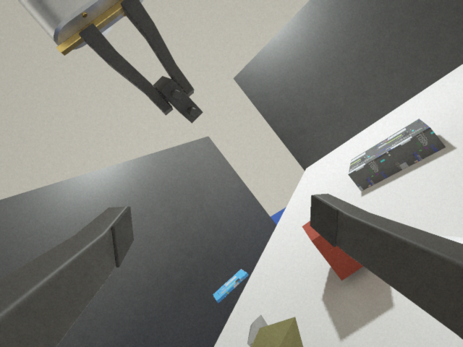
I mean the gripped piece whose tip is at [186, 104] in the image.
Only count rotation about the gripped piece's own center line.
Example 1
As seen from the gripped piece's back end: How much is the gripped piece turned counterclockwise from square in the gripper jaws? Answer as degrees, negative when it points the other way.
-7

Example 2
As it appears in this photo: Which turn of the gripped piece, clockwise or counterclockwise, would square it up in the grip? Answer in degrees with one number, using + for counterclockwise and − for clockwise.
-7

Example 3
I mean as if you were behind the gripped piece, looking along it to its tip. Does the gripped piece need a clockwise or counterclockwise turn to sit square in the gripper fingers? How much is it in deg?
Counterclockwise, 7°

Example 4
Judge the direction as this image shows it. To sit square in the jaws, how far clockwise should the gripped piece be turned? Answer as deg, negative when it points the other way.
7
